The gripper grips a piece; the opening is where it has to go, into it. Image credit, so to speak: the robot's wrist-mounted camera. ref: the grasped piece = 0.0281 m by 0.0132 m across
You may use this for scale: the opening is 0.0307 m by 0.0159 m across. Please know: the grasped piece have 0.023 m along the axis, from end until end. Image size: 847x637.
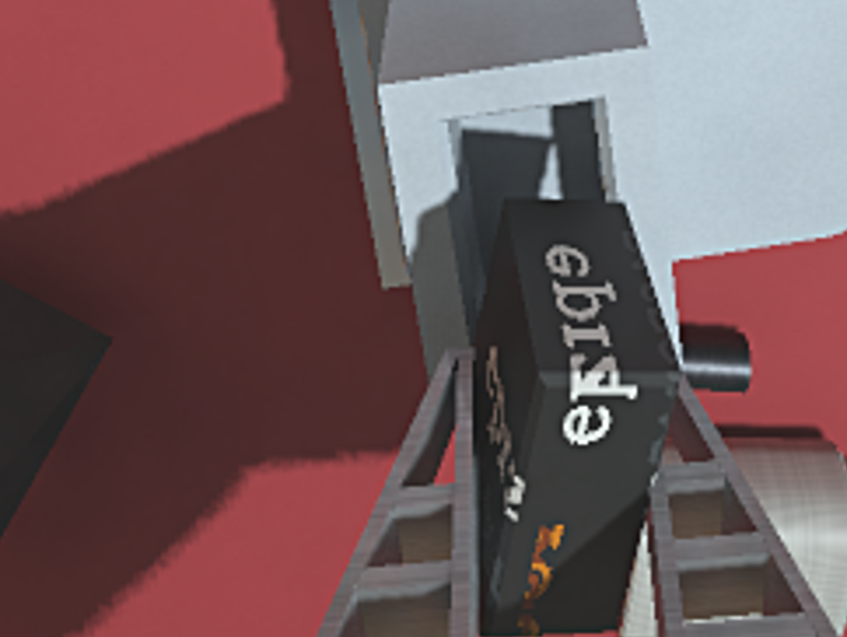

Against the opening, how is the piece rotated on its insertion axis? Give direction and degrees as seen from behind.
Clockwise 18°
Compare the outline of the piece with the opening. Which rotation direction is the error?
Clockwise
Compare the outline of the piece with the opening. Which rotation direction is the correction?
Counterclockwise
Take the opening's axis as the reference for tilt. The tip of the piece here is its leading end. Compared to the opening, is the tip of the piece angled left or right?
Left.
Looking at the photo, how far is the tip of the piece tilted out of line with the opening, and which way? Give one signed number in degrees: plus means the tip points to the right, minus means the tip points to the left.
-7°
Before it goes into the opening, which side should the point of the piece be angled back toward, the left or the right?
It should be angled back toward the right.
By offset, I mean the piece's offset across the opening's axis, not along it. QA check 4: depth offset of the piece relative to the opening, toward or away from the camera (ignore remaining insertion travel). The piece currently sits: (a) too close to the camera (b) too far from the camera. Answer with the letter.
b
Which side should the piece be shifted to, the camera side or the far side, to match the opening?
The camera side, 7 mm.
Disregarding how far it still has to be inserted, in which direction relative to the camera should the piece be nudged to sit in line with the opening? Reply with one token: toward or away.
toward
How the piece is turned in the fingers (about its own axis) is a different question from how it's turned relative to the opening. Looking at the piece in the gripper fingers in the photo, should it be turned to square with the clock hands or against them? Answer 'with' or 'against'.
against
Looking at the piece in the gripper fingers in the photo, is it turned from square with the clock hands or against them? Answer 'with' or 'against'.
with
